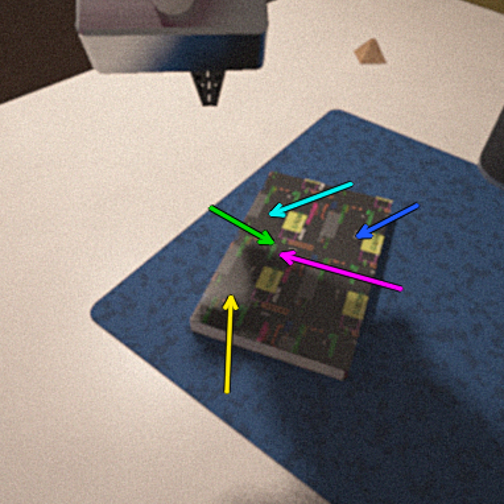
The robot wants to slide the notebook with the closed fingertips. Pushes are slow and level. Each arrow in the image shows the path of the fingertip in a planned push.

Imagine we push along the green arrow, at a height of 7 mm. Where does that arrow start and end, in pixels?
From [211, 208] to [271, 242]

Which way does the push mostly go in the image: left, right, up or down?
right

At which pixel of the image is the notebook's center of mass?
[302, 259]

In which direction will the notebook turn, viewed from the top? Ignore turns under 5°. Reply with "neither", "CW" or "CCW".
neither
